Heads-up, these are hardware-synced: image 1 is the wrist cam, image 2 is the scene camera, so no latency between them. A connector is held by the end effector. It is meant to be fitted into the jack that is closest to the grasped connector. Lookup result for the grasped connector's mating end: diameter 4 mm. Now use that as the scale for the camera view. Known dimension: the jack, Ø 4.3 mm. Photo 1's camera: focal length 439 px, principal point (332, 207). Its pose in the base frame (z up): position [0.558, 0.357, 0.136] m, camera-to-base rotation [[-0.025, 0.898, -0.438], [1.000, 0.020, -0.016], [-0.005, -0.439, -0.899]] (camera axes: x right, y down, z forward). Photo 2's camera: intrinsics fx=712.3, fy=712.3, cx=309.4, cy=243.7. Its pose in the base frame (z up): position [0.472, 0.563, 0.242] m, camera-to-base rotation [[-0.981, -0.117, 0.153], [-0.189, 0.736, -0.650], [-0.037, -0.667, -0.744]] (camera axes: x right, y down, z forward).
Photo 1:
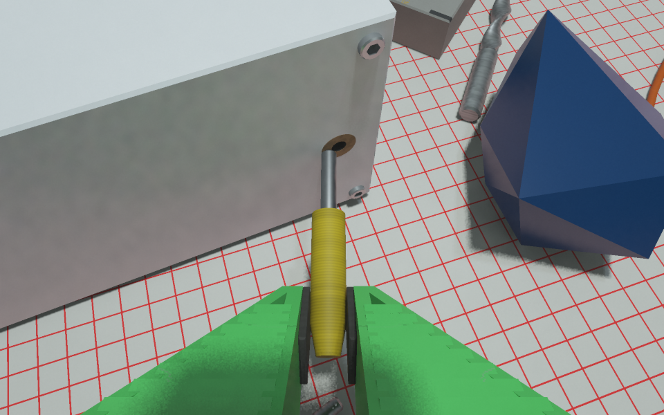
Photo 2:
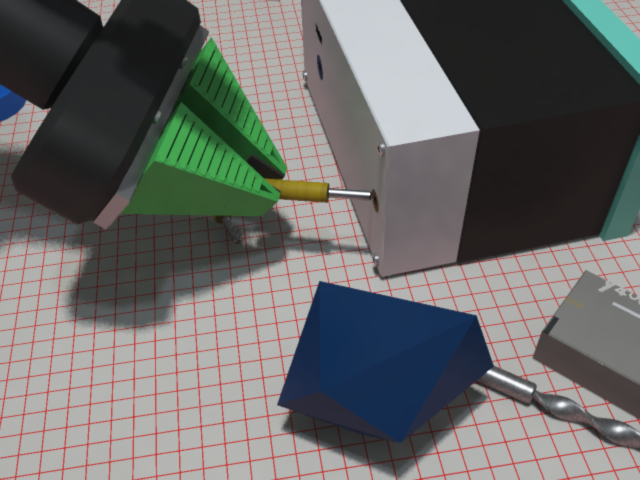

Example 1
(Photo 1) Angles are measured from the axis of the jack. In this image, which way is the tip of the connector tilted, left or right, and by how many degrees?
Right, 22 degrees
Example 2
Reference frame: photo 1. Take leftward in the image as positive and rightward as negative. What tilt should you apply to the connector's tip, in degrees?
22°
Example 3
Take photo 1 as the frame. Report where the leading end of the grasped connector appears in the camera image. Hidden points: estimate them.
(328, 152)
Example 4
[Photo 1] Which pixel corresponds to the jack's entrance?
(338, 146)
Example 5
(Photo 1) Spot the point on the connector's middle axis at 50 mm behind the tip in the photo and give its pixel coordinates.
(328, 349)
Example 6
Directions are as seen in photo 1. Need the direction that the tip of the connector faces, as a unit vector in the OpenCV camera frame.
[0.00, -0.91, 0.41]
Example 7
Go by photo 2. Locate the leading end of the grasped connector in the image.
(371, 195)
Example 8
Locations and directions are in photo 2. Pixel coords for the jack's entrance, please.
(375, 200)
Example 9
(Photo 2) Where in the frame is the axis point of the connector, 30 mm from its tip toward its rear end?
(299, 190)
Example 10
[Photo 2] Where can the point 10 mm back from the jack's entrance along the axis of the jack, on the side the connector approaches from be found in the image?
(351, 205)
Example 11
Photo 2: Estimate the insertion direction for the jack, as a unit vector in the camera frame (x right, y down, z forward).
[0.97, -0.19, 0.12]
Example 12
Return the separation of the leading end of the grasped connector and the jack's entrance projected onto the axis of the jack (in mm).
1 mm
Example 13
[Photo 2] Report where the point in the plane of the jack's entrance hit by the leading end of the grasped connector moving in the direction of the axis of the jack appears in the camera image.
(373, 195)
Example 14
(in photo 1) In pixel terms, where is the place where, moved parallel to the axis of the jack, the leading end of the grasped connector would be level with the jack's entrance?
(327, 150)
